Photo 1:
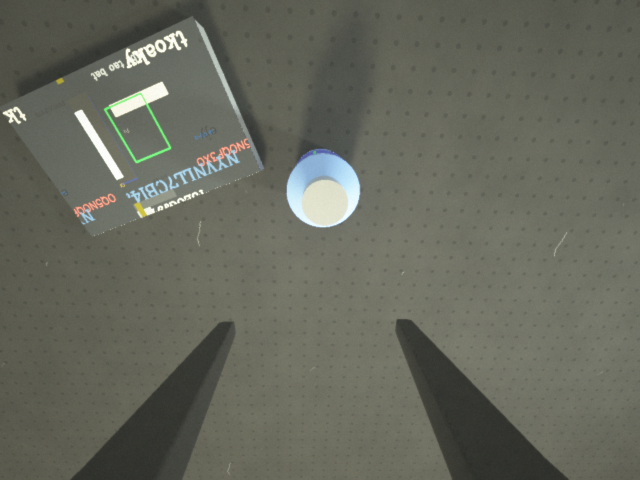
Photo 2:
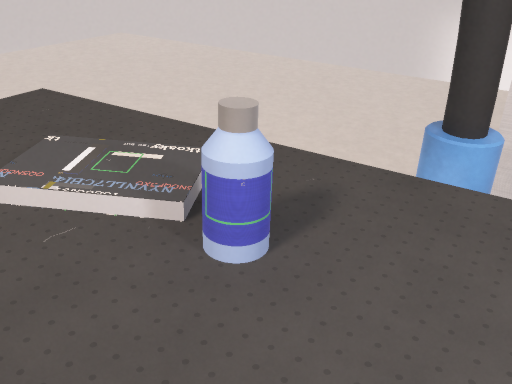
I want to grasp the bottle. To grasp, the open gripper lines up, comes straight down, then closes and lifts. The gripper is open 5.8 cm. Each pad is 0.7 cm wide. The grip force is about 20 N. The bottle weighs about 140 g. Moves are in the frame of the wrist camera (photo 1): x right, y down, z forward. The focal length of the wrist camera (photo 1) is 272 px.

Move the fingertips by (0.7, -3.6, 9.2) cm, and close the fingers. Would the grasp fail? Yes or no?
Yes

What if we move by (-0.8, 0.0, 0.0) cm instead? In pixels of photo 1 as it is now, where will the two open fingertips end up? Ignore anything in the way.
(212, 327) and (373, 325)

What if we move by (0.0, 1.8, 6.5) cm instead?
(268, 323) and (365, 322)

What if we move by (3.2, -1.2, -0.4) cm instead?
(323, 297) and (489, 295)
